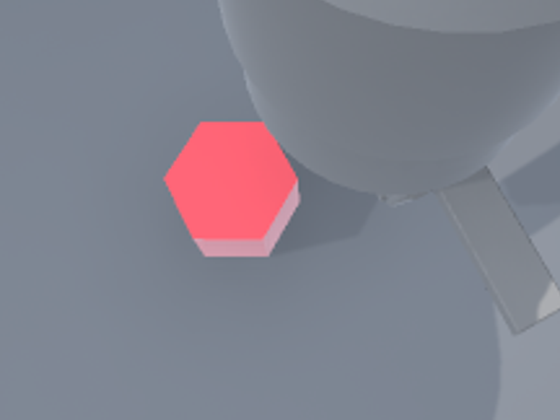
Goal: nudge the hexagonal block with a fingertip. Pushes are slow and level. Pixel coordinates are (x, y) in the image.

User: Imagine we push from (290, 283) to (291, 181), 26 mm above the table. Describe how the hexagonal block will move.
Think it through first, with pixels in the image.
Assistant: In the image, it goes mostly up.
The center of mass is at (235, 191). Projected to the push's height, it's at (232, 183).
The push's line passes right of the center of mass.
Pushing up, right of the center of mass, turns it counterclockwise.
Answer: It slides, and turns counterclockwise by about 40° (seen from above).
